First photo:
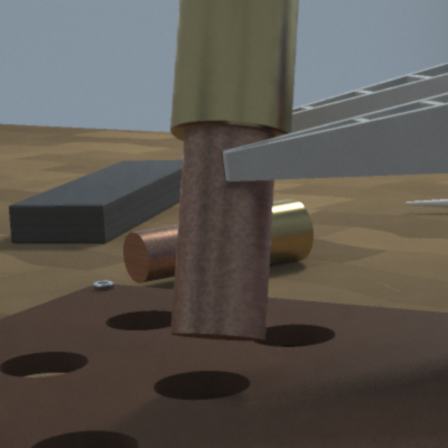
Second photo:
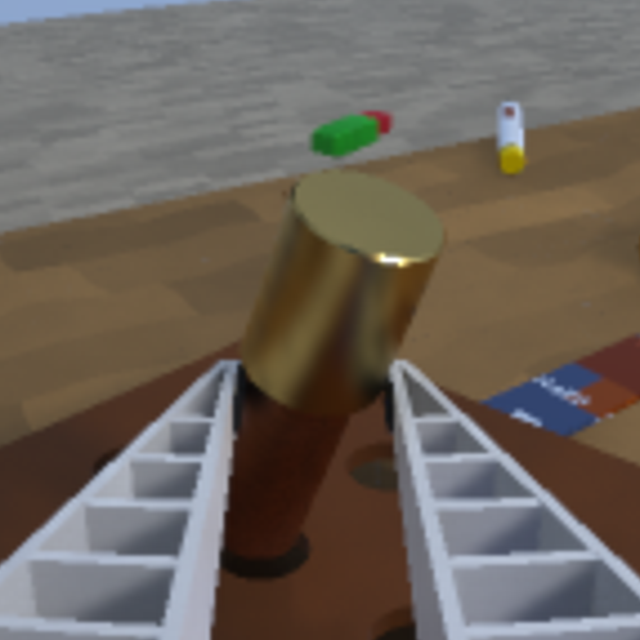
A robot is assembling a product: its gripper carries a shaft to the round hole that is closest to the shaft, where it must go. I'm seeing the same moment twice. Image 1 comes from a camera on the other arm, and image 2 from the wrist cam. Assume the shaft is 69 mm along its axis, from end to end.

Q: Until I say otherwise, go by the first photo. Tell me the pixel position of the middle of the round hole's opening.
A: (201, 384)
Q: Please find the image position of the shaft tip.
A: (217, 337)
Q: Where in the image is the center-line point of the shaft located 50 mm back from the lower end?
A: (233, 80)
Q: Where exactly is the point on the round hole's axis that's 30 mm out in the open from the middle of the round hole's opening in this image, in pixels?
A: (193, 230)
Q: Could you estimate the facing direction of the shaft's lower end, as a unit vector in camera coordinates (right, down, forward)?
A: [-0.07, 0.99, -0.14]
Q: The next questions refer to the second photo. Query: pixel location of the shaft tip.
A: (251, 520)
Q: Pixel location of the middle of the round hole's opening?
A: (261, 548)
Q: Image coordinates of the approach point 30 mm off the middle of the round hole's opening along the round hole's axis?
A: (257, 417)
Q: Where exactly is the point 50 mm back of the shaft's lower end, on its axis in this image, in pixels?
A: (331, 313)
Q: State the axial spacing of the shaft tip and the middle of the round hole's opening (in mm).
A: 9.4 mm
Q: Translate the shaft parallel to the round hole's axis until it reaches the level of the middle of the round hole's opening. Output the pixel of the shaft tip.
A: (253, 559)
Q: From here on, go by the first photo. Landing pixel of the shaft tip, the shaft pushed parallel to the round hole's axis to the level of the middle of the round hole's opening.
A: (220, 385)
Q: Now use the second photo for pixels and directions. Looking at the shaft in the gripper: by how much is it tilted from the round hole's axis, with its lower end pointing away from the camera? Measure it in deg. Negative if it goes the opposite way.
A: 11.7
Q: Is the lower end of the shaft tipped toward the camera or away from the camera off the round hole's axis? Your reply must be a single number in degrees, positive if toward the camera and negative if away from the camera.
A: -11.7
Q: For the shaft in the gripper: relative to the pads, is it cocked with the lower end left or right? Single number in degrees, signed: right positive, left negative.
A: -16.3
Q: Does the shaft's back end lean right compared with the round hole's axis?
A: yes
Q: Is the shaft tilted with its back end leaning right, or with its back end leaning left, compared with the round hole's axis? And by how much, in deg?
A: right, 15.5°
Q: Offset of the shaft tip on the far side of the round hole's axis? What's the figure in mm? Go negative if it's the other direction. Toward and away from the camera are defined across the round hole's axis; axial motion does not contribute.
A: -3.2
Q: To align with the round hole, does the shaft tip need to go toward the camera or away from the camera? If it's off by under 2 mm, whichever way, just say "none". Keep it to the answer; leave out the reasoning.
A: away
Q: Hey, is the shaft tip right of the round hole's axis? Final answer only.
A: no
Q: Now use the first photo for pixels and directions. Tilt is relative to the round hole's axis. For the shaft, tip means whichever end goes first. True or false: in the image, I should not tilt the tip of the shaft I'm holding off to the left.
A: True
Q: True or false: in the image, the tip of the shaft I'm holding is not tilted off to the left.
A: False
